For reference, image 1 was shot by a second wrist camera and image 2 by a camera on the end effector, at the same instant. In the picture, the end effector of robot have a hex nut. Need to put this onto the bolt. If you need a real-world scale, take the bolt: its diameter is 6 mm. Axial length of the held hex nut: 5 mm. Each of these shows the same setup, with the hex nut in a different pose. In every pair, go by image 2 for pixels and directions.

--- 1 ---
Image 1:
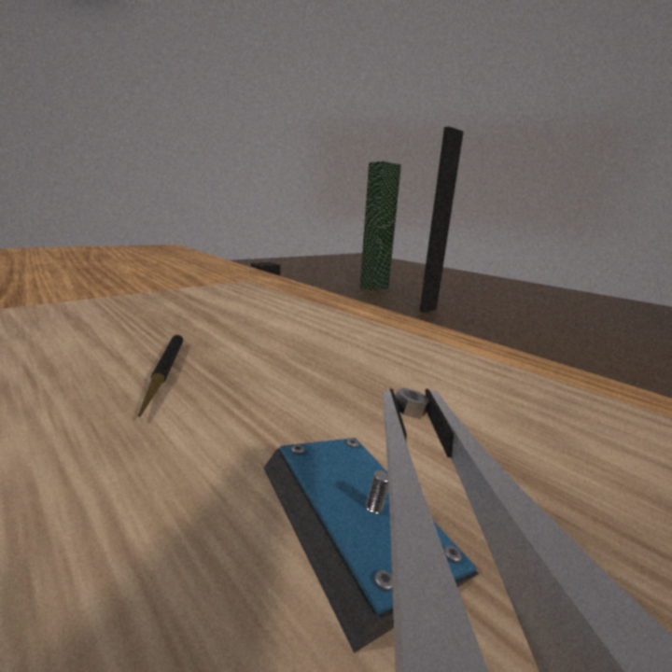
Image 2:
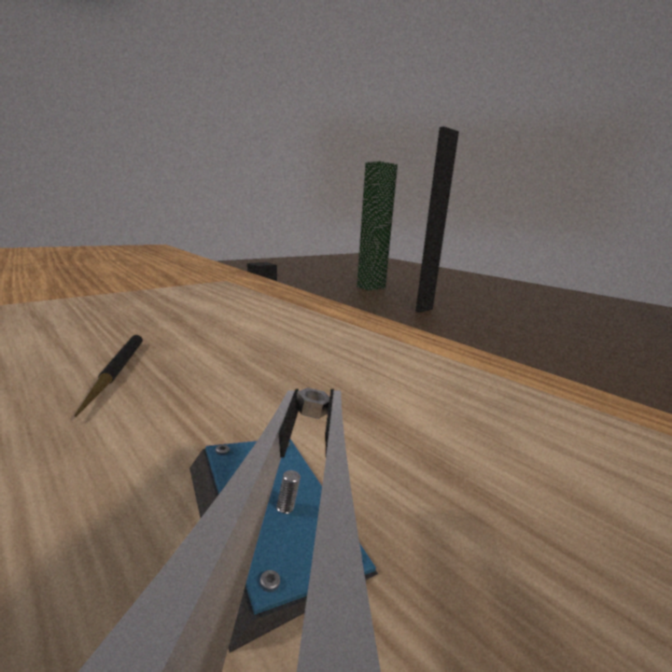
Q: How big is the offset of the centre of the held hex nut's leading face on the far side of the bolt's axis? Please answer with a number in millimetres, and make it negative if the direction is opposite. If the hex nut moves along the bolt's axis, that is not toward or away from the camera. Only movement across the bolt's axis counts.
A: -1.8

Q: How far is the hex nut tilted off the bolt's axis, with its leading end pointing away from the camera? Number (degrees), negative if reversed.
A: 0

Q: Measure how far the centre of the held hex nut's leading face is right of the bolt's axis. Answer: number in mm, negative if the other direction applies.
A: +1.5
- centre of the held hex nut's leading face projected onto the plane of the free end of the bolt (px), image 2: (295, 479)

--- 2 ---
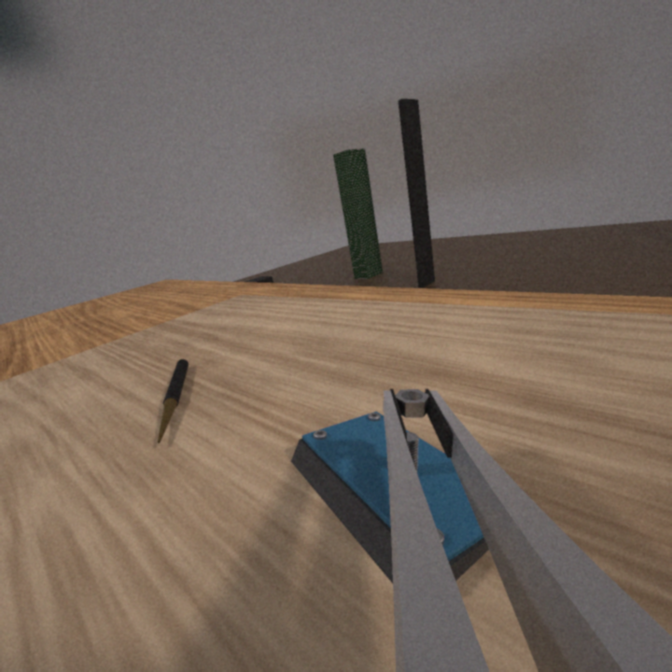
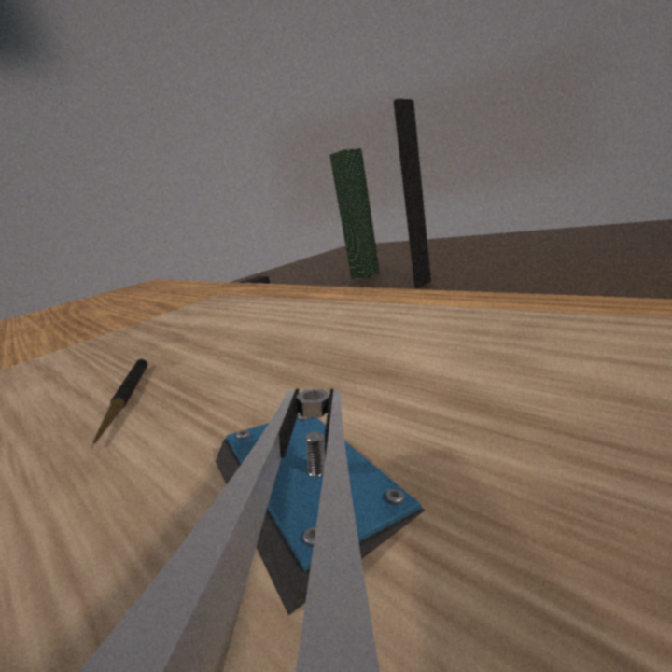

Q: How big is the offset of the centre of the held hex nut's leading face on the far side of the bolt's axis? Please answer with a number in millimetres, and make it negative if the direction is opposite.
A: -1.2

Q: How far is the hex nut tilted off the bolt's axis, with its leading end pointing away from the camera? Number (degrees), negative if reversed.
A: +1

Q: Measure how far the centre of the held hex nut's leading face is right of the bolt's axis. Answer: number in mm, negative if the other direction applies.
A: +0.1
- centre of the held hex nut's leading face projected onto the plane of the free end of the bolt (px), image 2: (315, 438)

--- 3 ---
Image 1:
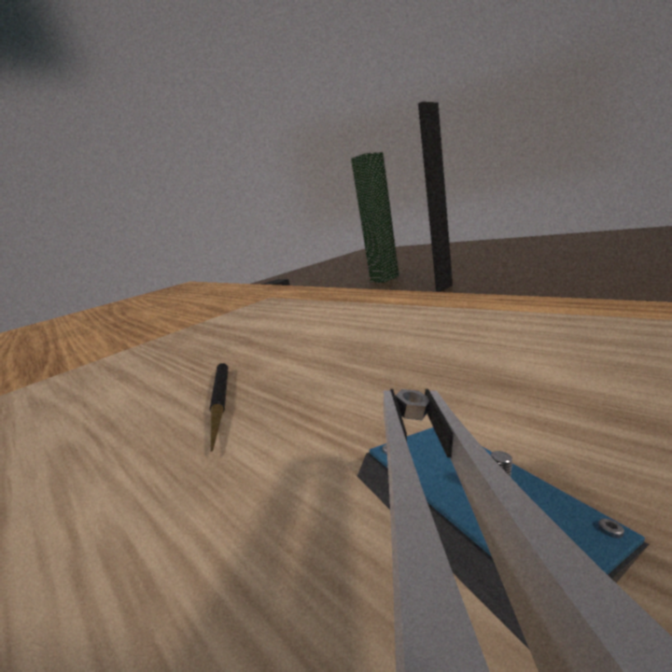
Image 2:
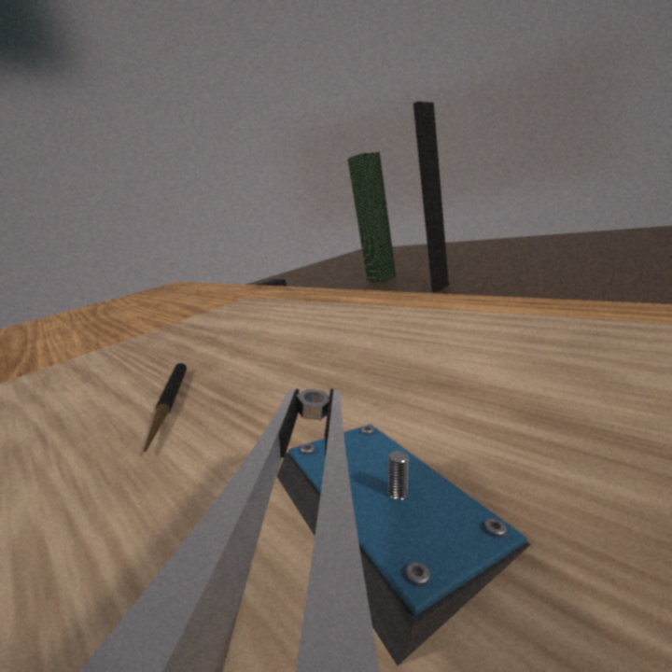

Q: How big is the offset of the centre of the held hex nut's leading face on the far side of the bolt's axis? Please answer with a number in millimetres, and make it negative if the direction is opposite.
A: +7.6

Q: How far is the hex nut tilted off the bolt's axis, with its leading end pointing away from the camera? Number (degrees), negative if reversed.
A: +5

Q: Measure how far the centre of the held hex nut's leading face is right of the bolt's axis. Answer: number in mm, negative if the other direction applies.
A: -26.1
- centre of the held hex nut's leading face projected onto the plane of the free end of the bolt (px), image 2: (313, 441)

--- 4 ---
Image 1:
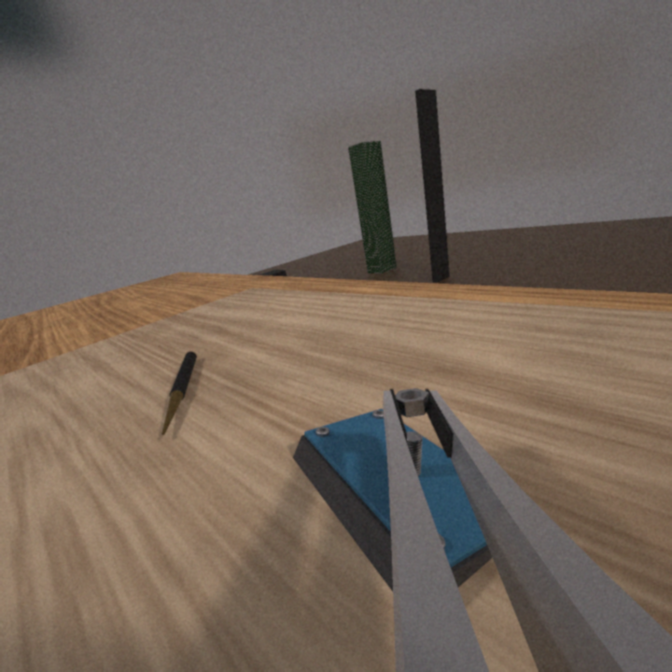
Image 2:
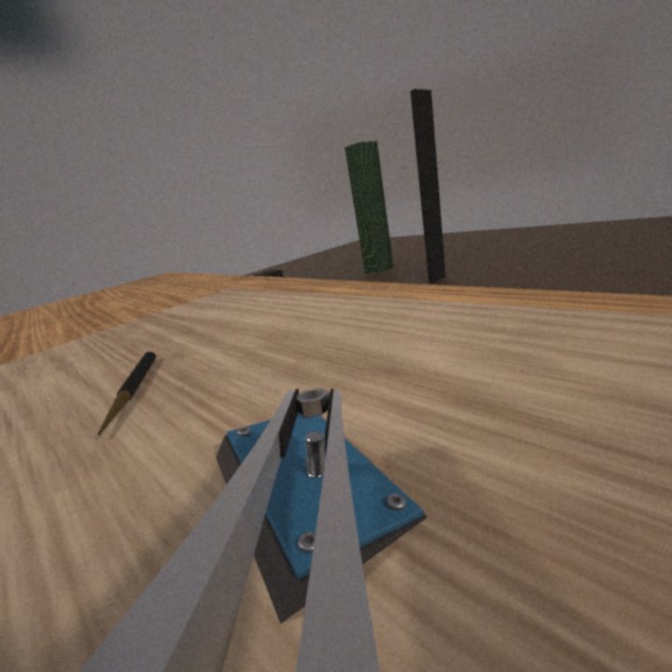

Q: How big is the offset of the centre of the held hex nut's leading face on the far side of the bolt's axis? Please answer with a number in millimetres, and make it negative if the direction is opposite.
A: +2.4

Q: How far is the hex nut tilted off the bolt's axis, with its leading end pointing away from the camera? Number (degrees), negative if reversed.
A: -4

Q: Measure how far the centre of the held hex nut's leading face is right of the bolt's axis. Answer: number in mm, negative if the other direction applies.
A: +0.3
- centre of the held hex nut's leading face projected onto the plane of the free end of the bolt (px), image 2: (315, 432)

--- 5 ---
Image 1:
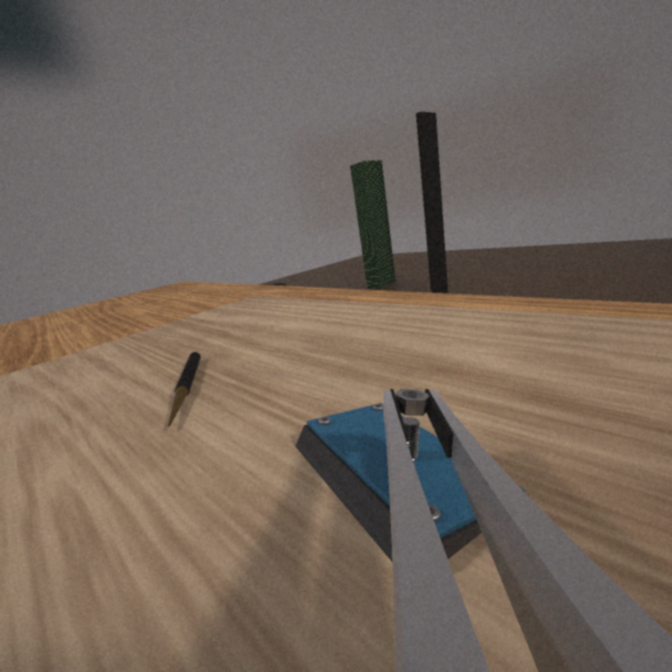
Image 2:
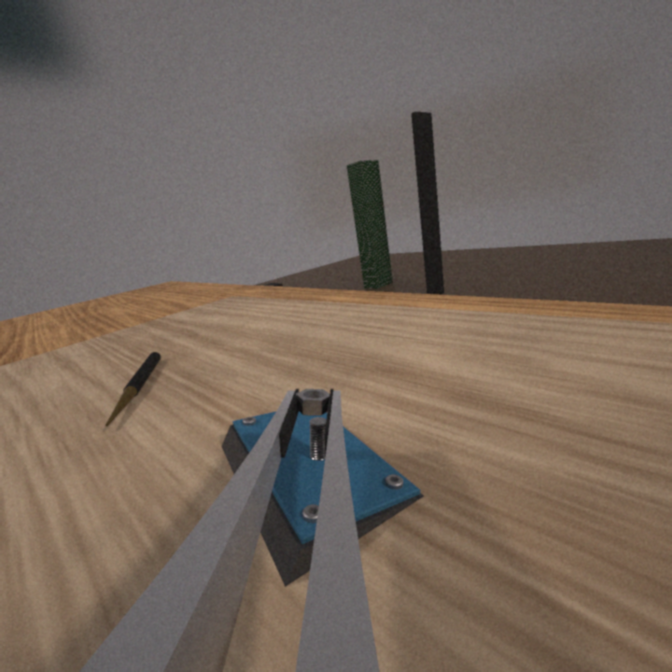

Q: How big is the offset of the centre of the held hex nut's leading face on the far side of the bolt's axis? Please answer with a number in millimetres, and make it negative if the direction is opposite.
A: -5.0

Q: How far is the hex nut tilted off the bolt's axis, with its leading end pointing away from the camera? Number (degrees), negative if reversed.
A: -2

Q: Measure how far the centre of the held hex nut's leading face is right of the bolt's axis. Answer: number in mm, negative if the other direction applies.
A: -1.6
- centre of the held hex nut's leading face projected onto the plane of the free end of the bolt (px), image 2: (313, 428)

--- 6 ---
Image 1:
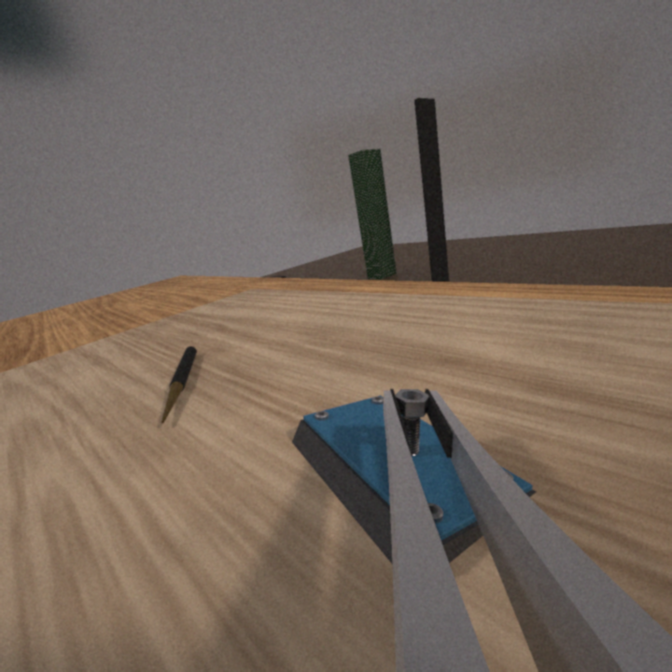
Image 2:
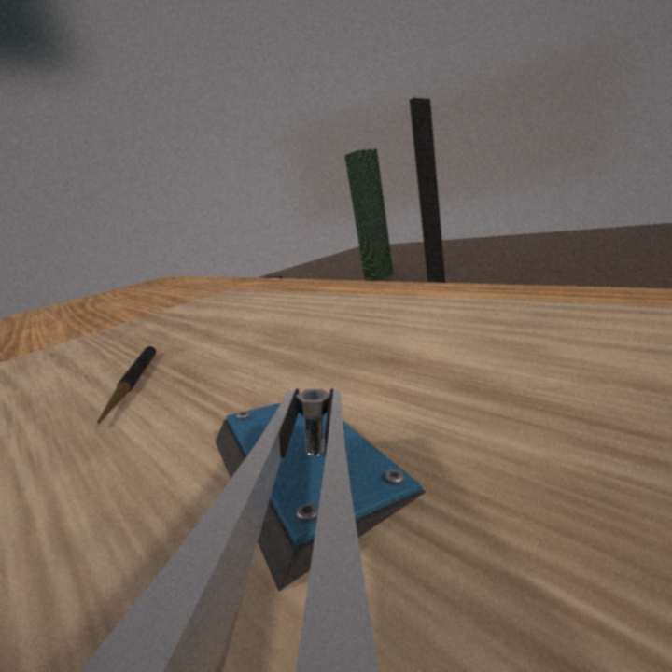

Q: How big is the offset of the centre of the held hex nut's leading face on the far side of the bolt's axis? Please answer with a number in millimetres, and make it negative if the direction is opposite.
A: 0.0

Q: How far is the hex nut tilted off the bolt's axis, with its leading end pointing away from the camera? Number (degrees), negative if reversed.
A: 0

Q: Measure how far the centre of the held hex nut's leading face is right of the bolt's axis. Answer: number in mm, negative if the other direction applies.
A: 0.0
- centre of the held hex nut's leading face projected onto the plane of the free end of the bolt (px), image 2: (313, 414)
